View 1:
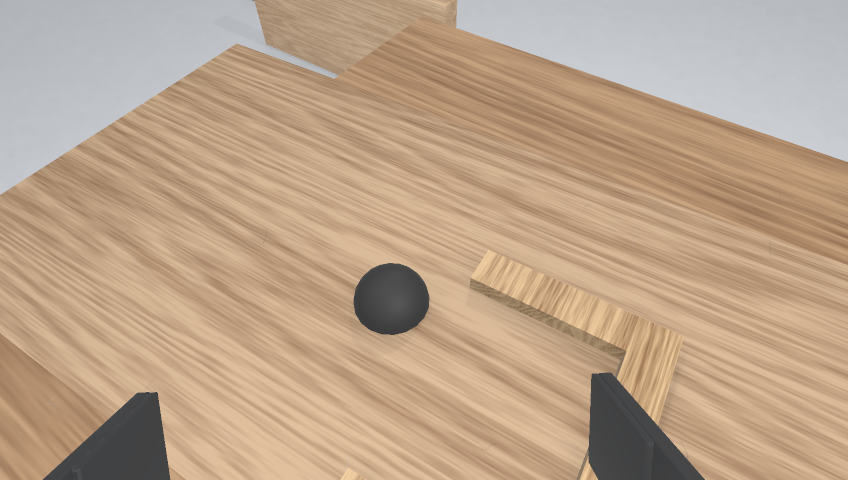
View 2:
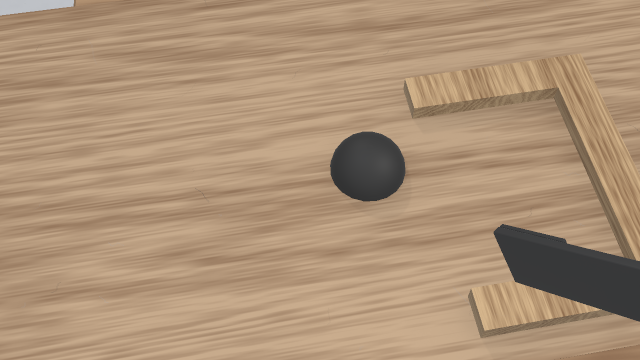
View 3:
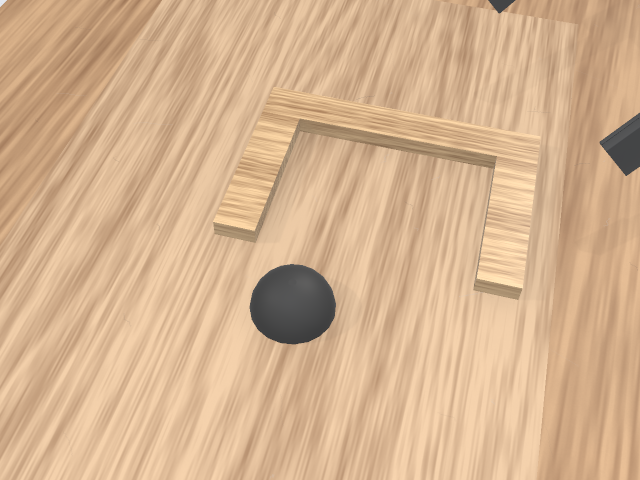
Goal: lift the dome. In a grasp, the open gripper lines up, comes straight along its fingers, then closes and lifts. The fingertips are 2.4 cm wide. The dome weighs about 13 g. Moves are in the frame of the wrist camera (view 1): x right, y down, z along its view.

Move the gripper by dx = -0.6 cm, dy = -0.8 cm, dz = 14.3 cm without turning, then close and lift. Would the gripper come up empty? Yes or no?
Yes
